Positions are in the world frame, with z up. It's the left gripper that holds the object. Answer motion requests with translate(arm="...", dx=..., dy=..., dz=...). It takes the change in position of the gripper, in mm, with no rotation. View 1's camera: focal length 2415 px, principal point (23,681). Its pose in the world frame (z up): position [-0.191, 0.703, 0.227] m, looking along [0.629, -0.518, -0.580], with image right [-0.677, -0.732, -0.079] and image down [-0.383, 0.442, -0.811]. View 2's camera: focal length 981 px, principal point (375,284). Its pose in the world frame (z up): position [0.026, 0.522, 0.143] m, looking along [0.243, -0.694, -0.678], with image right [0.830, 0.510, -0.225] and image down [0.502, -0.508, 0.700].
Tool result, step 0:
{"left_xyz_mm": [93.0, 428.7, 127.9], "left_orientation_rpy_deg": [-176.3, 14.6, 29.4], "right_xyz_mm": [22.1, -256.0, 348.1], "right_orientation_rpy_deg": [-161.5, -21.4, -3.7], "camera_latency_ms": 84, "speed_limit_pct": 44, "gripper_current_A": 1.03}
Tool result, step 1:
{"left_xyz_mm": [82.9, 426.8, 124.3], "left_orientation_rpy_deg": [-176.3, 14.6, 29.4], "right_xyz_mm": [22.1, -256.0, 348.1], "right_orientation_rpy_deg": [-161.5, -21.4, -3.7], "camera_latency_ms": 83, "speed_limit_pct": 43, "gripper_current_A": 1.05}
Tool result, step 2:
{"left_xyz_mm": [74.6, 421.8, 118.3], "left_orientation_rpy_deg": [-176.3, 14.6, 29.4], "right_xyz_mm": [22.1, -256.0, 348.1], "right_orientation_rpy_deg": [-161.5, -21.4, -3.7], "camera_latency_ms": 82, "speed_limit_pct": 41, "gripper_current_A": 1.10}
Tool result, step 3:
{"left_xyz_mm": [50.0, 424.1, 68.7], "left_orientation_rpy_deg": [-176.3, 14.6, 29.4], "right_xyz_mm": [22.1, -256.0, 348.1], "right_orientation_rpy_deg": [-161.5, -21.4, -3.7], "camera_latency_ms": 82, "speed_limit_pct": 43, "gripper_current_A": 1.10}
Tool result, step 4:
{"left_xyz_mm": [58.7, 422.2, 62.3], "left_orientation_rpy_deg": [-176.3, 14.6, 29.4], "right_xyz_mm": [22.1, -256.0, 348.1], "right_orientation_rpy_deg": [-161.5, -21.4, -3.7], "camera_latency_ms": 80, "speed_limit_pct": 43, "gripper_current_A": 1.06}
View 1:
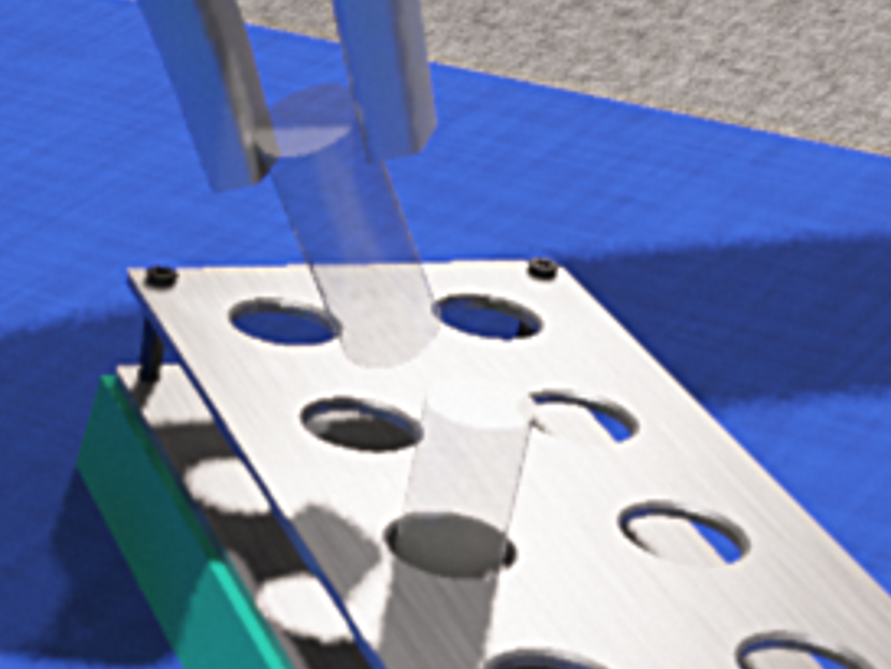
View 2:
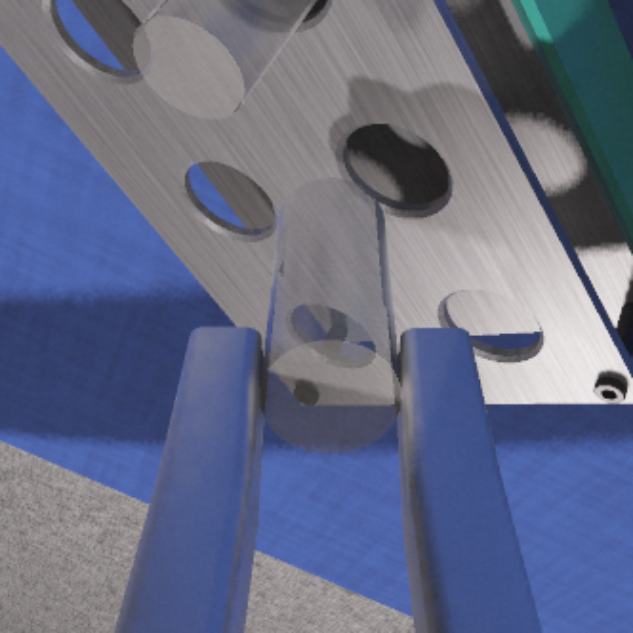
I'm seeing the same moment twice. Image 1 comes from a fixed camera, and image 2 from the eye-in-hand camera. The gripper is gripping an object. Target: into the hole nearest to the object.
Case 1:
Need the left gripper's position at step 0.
[93.0, 428.7, 127.9]
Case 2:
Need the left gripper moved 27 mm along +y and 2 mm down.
translate(arm="left", dx=0.0, dy=27.0, dz=-2.0)
